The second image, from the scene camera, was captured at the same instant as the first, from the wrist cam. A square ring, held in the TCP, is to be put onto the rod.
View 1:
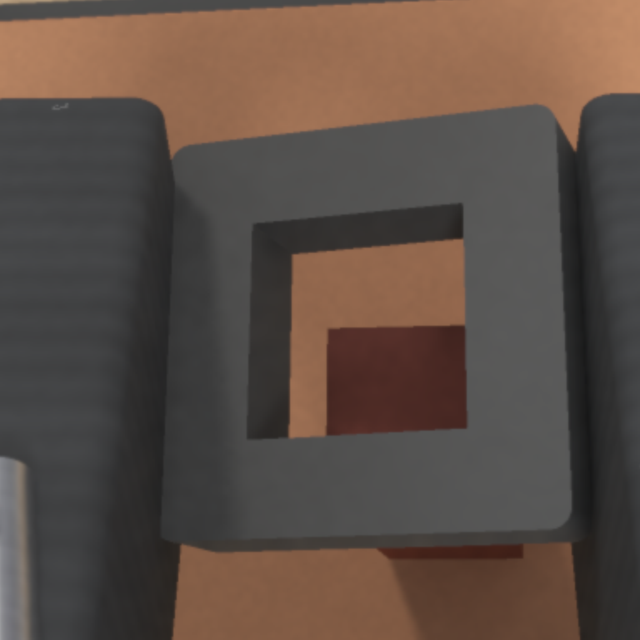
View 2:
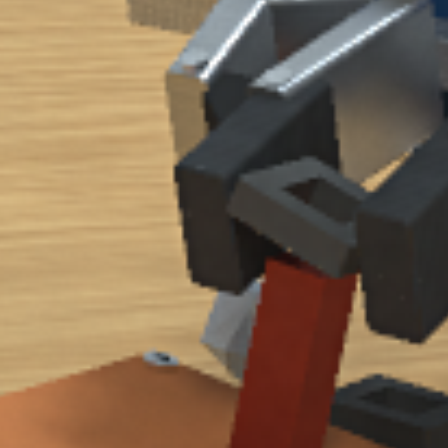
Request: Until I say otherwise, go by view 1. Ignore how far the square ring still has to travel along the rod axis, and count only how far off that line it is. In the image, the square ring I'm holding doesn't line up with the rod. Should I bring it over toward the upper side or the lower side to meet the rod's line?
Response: lower

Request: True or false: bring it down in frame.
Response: True

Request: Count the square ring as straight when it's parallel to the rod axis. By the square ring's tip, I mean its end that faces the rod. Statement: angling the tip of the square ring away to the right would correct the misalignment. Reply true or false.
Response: false

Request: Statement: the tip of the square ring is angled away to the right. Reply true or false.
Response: true

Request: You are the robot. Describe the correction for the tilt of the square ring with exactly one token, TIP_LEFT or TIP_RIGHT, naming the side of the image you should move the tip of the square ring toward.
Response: TIP_LEFT

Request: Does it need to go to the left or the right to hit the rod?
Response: right

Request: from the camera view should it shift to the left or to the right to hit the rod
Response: to the right

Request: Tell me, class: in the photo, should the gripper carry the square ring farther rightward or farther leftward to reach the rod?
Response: It should carry it farther rightward.
